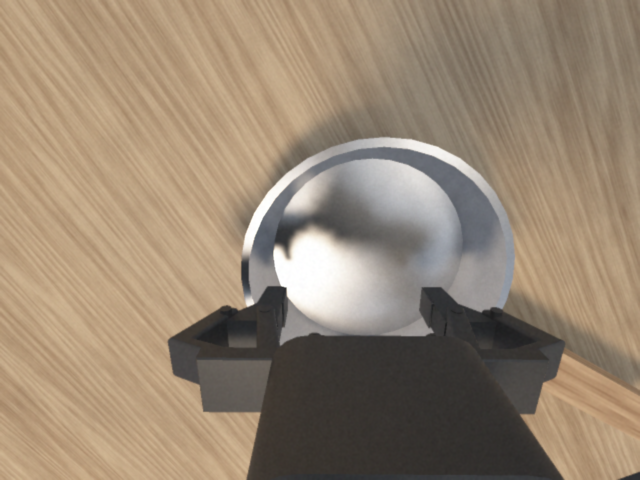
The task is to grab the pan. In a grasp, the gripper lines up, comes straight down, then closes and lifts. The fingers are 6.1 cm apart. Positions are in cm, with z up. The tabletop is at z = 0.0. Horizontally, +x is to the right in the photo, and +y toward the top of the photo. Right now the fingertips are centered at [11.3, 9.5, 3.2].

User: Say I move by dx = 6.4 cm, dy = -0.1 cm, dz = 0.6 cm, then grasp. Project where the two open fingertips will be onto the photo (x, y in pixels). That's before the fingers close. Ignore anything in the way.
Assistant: [431, 307] and [568, 308]

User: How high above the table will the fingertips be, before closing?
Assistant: 3.8 cm

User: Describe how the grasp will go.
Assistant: The fingers miss it, and close on air.

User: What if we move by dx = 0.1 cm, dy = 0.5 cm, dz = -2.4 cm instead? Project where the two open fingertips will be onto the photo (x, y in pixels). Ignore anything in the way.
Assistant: [293, 268] and [409, 268]

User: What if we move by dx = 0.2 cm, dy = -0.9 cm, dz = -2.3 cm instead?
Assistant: [295, 293] and [409, 294]

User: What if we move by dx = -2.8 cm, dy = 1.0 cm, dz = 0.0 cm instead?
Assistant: [224, 277] and [359, 278]

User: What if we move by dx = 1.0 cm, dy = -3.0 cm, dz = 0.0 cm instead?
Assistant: [310, 353] and [434, 354]
